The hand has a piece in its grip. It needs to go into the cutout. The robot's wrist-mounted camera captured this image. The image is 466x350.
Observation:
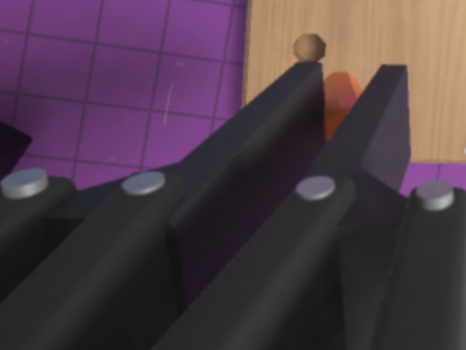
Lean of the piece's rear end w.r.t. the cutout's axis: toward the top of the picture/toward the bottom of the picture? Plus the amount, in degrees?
down, 1 degree

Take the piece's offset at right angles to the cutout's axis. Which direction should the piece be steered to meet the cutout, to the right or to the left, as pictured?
It should be steered to the left.

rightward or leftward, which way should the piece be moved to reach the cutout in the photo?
leftward

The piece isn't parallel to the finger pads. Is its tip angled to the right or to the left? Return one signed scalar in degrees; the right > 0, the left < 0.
-21

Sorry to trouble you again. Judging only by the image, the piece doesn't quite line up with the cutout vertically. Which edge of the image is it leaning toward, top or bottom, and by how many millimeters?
Bottom, 2.5 mm

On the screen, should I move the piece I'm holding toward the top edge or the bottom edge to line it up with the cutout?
top

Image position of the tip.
(339, 89)

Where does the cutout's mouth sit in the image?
(309, 48)

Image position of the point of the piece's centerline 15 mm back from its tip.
(343, 103)

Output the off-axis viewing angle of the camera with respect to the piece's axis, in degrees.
12 degrees

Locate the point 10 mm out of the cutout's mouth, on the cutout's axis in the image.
(304, 52)

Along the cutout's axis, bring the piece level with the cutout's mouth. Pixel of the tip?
(360, 55)

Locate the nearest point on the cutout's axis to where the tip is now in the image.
(268, 81)
